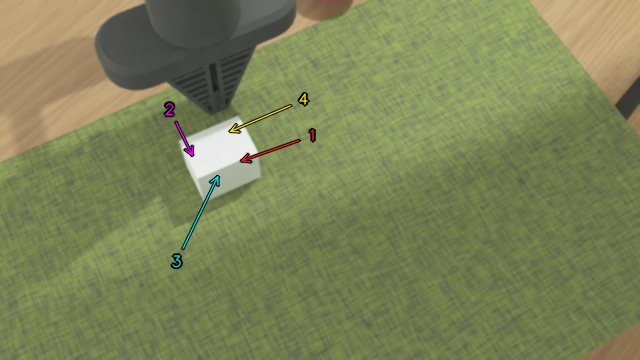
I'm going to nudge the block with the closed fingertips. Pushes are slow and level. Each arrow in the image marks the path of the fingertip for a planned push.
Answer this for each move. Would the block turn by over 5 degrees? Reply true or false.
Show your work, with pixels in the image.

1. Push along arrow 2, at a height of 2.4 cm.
Center of mass: (221, 159)
Path: (176, 122) to (192, 155)
Looking along the push, its line passes 1.8 cm right of the center of mass.
Pushing on the right turns it counterclockwise.
Answer: true
